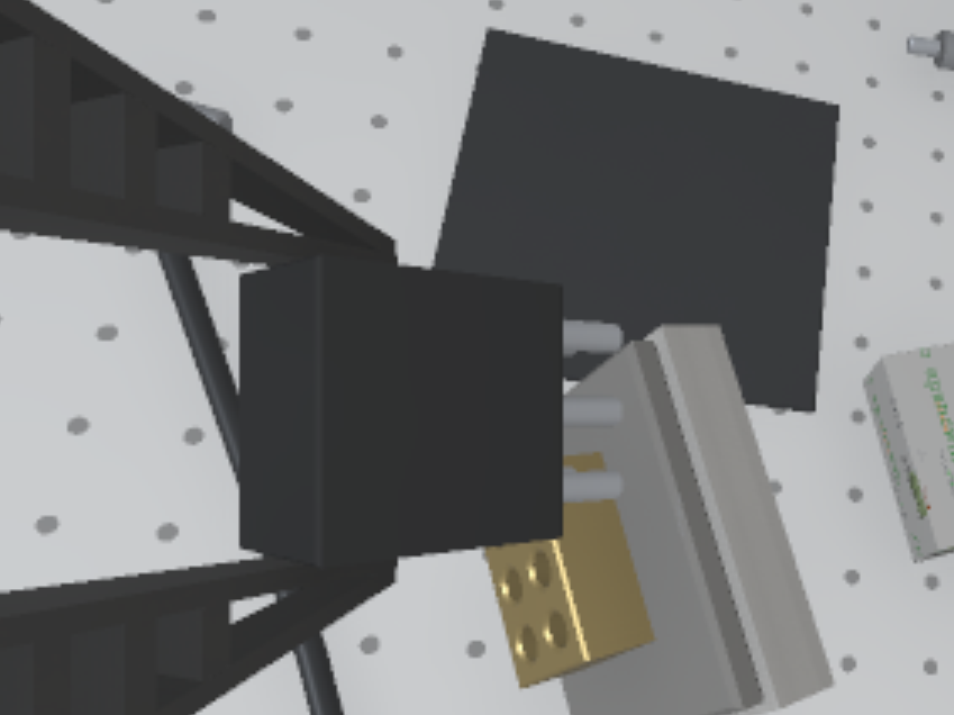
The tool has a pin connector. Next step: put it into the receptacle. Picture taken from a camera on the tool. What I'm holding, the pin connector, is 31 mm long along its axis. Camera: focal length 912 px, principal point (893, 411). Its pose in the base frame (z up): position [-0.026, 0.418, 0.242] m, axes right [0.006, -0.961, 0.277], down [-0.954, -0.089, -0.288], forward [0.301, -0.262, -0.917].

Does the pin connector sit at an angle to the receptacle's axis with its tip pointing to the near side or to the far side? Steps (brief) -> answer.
If it were straight, the pin connector would be seen about 58° from end-on
It's seen about 55° from end-on
Its back end leans 58 - 55 = 3° to the near side, so its tip points to the far side
Final answer: Far side

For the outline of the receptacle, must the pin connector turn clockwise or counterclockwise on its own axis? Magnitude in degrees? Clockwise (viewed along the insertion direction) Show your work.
Across its tip, its midline runs from (591, 330) to (591, 492)
Matched to the receptacle, that would run from (573, 338) to (610, 487)
So it's rolled about 22° clockwise
Final answer: 22° counterclockwise

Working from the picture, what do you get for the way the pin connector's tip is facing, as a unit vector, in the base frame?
[0.24, -0.78, -0.57]

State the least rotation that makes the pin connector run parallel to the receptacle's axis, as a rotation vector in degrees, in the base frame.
[-3, -3, 2]

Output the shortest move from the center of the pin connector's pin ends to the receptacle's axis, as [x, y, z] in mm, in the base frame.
[-16.5, 9.2, -24.2]

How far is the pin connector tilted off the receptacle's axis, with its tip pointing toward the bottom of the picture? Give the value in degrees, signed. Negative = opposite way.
+3

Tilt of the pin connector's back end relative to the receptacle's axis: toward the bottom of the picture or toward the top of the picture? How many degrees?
3° up

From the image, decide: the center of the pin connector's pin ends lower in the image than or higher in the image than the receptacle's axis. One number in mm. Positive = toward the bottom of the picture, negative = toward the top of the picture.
-18.6

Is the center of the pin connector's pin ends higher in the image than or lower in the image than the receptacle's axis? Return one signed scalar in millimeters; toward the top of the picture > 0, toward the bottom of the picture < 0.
+18.6

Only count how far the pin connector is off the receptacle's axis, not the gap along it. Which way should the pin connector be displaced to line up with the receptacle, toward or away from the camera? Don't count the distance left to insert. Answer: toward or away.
away

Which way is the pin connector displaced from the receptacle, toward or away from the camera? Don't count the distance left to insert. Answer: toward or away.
toward

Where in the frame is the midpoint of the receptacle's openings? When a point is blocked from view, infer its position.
(525, 577)

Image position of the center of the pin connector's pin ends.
(591, 411)

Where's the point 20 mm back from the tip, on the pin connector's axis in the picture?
(409, 411)

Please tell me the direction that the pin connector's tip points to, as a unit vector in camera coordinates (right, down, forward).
[0.60, 0.00, 0.80]

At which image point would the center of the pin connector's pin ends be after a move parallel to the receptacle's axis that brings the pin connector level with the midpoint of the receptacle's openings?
(610, 410)
